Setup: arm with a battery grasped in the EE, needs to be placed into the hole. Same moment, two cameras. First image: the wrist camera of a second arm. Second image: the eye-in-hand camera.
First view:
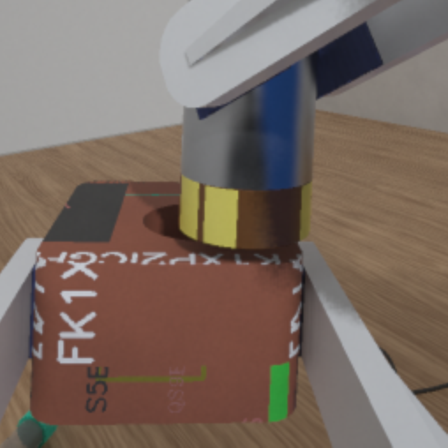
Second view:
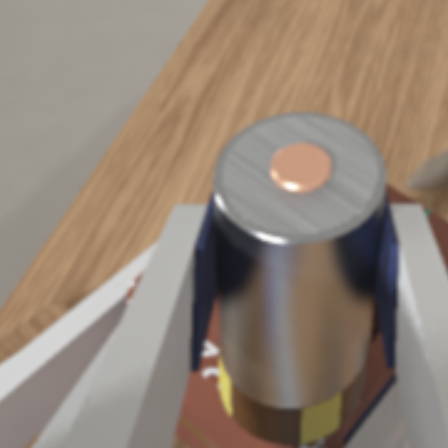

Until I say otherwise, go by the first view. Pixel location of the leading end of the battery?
[244, 226]

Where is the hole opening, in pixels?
[203, 220]

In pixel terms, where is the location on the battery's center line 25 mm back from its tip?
[249, 100]

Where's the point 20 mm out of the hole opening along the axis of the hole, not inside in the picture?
[207, 130]

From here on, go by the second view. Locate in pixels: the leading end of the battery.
[293, 371]

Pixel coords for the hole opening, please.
[320, 301]

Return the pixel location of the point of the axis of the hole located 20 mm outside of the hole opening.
[324, 231]

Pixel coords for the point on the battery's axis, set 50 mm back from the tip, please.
[301, 170]

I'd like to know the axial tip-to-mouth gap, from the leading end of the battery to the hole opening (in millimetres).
4.0 mm

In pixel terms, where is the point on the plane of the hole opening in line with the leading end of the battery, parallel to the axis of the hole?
[293, 385]

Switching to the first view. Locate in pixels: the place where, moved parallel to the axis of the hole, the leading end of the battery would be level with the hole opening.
[243, 247]

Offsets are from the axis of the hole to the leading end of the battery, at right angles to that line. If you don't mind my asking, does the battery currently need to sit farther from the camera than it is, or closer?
farther

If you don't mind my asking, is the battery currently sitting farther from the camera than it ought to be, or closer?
closer

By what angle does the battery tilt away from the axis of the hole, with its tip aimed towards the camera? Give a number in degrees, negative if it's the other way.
0
